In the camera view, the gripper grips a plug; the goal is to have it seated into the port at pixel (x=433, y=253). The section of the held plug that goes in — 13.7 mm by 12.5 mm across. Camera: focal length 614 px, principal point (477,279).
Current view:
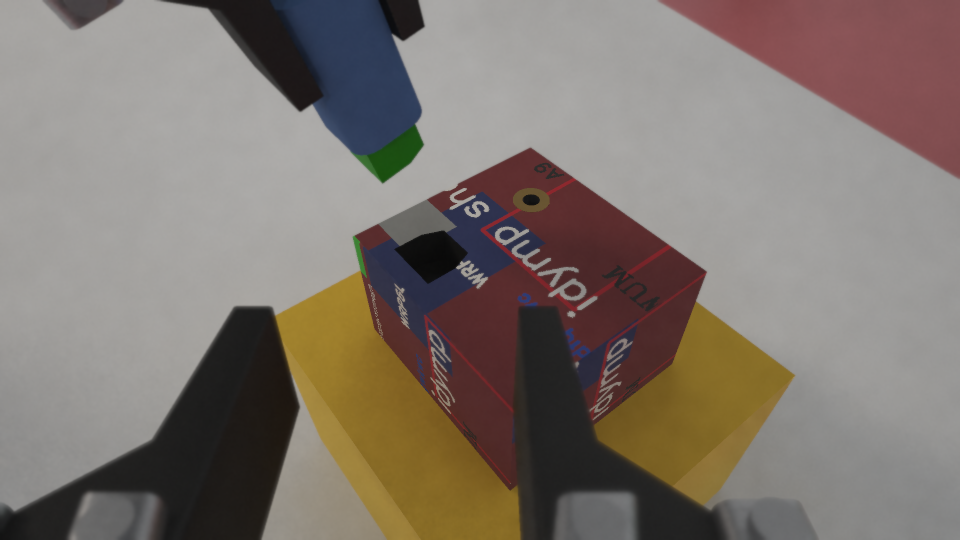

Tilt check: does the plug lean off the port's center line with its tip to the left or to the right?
right
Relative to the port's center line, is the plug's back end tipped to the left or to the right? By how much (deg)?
13.5 degrees left
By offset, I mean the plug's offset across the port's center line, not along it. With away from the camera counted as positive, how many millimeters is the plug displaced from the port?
11 mm
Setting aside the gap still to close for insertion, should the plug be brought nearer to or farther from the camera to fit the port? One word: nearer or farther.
nearer
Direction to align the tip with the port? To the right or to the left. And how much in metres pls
0.007 m right
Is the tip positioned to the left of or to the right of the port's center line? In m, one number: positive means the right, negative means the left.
-0.007
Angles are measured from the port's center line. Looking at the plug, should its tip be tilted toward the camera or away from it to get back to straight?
toward
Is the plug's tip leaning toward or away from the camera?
It's leaning away from the camera.
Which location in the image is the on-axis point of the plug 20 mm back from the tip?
(353,78)
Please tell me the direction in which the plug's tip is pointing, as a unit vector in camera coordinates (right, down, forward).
[0.23, 0.53, 0.82]
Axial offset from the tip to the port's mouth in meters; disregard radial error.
0.021 m
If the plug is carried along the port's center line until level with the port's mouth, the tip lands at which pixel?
(400,223)
